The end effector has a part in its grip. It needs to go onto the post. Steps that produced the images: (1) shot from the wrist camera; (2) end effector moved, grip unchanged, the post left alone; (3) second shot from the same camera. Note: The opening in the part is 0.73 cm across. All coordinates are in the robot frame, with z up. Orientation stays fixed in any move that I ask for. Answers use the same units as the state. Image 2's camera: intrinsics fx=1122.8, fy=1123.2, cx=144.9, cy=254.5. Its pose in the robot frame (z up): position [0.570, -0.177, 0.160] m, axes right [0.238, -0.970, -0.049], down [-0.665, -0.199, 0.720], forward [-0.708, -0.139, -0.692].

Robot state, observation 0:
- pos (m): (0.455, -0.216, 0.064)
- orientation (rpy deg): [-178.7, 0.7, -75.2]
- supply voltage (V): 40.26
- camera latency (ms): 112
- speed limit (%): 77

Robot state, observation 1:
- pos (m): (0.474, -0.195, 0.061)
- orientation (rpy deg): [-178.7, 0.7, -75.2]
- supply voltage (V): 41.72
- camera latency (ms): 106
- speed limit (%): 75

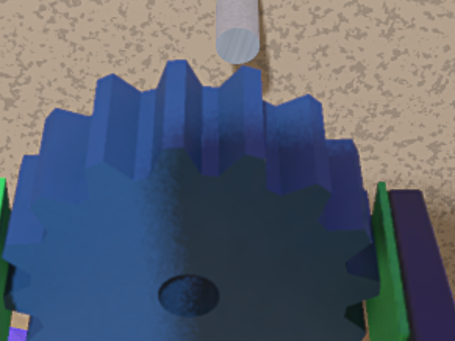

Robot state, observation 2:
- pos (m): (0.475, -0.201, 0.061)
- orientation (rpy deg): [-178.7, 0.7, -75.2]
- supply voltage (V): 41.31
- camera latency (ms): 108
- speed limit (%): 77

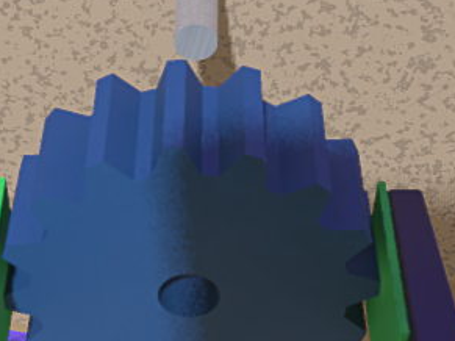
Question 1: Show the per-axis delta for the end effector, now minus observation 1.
(0.001, -0.006, 0.000)

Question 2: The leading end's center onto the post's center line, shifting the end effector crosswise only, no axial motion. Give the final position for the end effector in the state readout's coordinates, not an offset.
(0.475, -0.201, 0.061)

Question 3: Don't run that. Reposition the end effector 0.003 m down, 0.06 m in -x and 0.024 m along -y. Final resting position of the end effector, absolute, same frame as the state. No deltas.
(0.415, -0.225, 0.058)
